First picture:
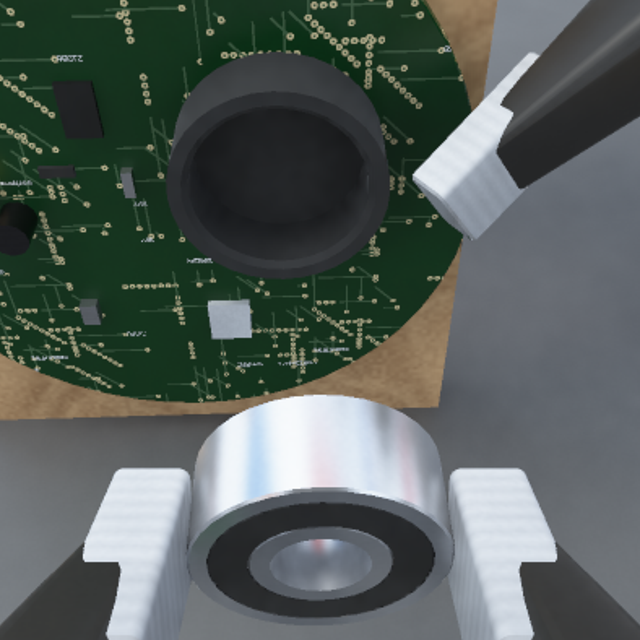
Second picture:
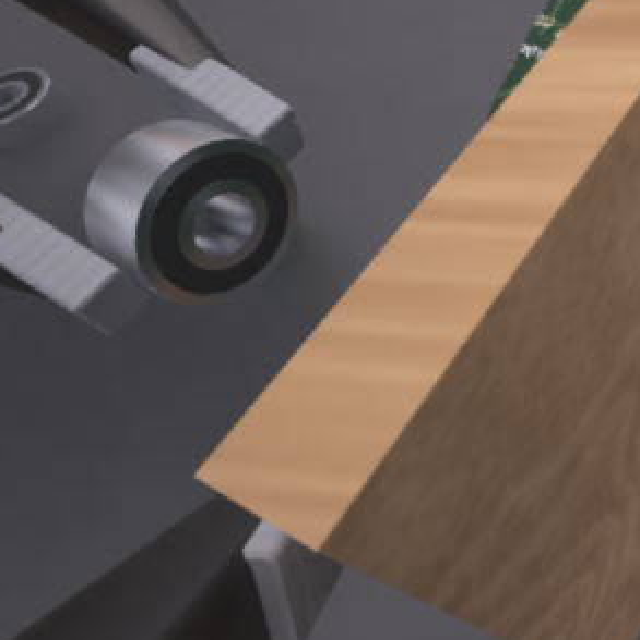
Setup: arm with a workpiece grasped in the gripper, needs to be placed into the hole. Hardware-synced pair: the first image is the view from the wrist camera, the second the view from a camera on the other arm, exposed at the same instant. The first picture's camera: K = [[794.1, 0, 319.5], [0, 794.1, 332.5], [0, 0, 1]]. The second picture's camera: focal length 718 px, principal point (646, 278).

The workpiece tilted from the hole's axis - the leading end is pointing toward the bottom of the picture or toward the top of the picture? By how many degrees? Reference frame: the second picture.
0°
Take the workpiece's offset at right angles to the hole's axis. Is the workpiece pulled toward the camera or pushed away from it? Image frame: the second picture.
pushed
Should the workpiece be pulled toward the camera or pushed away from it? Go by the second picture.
pulled
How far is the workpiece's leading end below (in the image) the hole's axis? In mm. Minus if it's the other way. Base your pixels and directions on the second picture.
6
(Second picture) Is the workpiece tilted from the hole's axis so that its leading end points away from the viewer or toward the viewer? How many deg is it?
0°
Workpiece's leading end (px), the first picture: (318, 475)
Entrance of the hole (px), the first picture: (278, 194)
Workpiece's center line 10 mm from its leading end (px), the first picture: (320, 544)
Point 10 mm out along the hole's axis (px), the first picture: (278, 228)
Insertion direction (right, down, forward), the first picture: [-0.03, -0.70, 0.71]
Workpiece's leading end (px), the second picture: (225, 224)
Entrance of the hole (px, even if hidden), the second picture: (498, 302)
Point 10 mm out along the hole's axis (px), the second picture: (446, 280)
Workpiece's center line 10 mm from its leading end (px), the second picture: (187, 207)
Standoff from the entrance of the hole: 57 mm
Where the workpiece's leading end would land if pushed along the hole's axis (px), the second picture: (486, 341)
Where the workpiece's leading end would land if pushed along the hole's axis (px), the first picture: (309, 211)
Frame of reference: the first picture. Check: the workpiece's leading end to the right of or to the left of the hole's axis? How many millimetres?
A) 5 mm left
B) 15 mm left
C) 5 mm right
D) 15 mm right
C
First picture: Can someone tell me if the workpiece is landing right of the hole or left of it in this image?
It's landing right of it.
